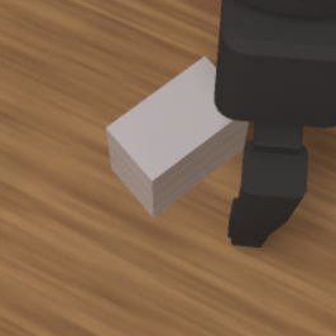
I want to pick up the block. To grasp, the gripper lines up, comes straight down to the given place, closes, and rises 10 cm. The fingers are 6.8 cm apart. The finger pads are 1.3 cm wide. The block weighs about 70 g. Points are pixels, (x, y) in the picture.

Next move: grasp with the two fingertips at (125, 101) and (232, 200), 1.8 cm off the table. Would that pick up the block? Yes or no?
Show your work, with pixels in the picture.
Way in: clear.
The fingers overlap it by 2.8 cm from their tips.
Width at the pads: 3.1 cm
Once gripped, the pads press on it head-on.
Weight: about 70 g
Center of mass: (178, 139), 0.3 cm horizontally from the middle of where it's gripped
The pads can hold that.
Answer: Yes
